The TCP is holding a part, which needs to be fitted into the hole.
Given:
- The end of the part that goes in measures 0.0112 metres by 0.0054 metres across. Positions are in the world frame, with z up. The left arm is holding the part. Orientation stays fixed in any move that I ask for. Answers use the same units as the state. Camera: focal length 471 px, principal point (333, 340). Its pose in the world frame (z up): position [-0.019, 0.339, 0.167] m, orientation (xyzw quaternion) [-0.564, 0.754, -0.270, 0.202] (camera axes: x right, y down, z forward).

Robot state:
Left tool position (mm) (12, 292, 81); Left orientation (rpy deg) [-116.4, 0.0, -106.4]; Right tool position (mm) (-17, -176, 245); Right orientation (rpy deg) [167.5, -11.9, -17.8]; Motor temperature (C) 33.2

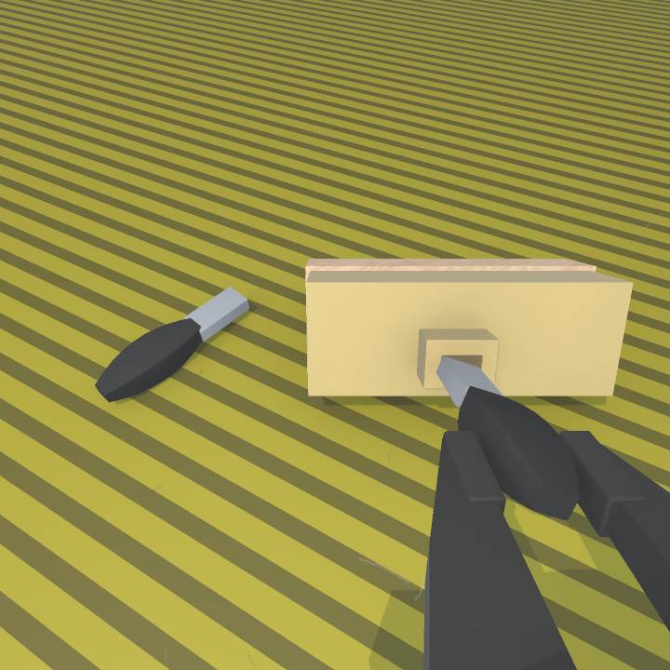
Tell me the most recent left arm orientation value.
[-116.4, 0.0, -106.4]
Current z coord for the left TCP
81 mm
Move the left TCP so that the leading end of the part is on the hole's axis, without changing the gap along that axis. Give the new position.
(12, 291, 82)
